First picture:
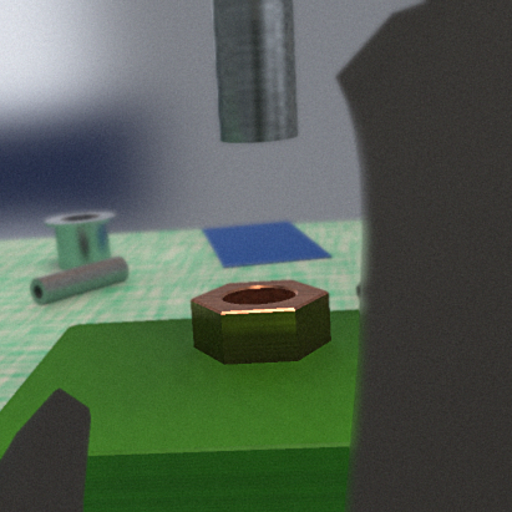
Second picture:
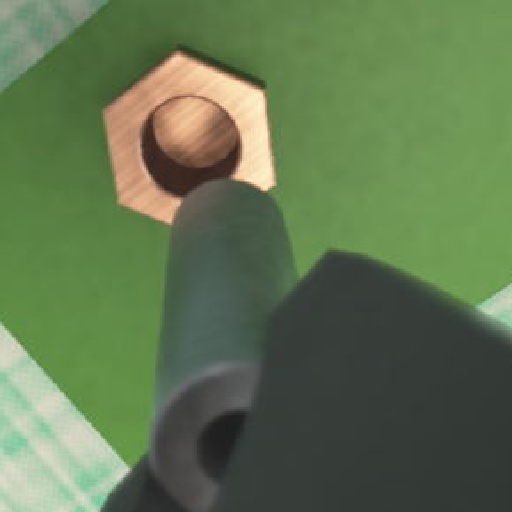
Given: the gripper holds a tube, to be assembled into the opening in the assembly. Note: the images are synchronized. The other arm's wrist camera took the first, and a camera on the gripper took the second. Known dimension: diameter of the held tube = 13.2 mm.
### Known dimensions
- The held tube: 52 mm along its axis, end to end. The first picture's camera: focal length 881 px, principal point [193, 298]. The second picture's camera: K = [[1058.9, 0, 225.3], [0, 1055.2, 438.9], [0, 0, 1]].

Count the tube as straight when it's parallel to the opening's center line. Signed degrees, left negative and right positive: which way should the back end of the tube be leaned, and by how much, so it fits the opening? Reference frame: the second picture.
-2°

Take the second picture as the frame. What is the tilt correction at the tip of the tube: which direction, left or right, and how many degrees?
Right, 2°

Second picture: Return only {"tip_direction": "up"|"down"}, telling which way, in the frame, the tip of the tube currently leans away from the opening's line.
{"tip_direction": "up"}

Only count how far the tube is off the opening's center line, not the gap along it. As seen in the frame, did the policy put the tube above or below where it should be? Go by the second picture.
Below

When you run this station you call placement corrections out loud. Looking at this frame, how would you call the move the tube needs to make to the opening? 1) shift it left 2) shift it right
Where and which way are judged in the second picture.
1

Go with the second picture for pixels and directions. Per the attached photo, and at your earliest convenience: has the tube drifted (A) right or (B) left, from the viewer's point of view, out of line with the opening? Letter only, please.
A
